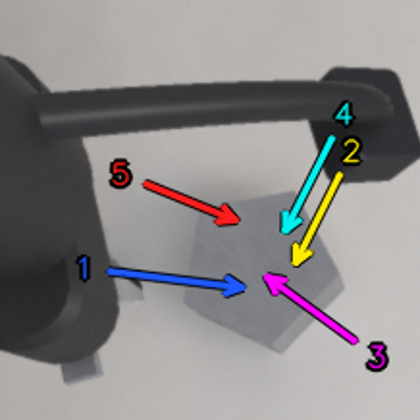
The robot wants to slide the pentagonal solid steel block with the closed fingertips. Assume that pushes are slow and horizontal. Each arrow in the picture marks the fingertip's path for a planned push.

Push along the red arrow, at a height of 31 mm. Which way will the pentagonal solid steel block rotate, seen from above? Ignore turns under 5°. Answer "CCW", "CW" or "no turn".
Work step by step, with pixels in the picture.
The push goes from [146, 184] to [235, 220].
In the picture, it goes mostly right.
The center of mass is at [263, 271]. Projected to the push's height, it's at [259, 266].
The push's line passes above the center of mass.
Pushing right, above the center of mass, turns it clockwise.
Answer: CW
